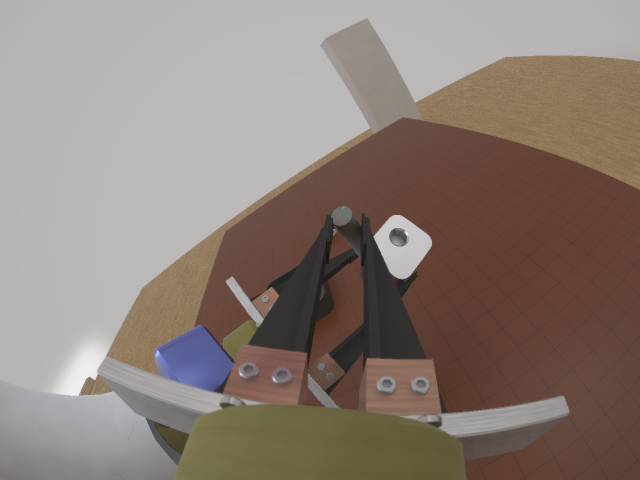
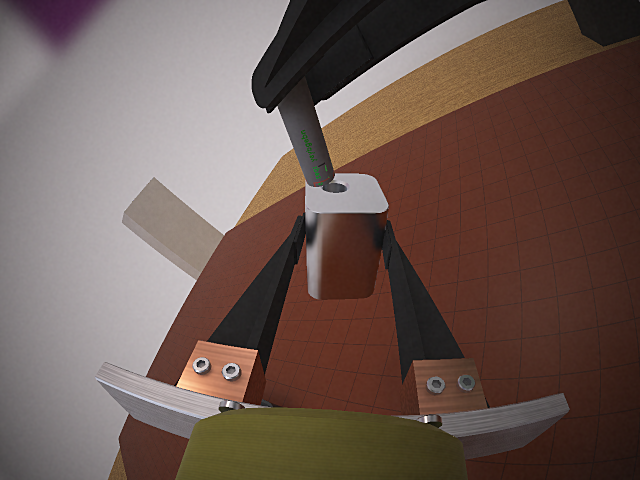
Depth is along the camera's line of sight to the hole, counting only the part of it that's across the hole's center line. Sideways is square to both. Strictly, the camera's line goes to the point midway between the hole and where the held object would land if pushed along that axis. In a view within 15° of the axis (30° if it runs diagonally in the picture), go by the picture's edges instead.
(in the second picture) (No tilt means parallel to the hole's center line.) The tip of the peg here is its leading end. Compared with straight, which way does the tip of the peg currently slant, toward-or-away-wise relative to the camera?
Away from the camera

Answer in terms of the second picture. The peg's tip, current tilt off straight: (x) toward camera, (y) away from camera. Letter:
y

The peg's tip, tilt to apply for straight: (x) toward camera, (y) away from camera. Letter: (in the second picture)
x

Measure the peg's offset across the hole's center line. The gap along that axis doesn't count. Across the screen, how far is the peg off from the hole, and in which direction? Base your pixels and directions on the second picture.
6 mm to the left

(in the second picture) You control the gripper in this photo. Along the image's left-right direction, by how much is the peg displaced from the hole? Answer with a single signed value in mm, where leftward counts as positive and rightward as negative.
+6 mm

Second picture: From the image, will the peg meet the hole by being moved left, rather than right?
No

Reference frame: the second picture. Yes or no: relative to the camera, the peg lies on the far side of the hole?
No

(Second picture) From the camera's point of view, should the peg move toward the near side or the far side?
Toward the far side.

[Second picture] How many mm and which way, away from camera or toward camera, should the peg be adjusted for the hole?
30 mm away from the camera.

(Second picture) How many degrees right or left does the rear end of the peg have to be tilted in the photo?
15° right.

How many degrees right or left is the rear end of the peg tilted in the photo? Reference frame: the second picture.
15° left.

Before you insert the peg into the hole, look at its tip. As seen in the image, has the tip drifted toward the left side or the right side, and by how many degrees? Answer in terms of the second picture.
The right side, 15 degrees
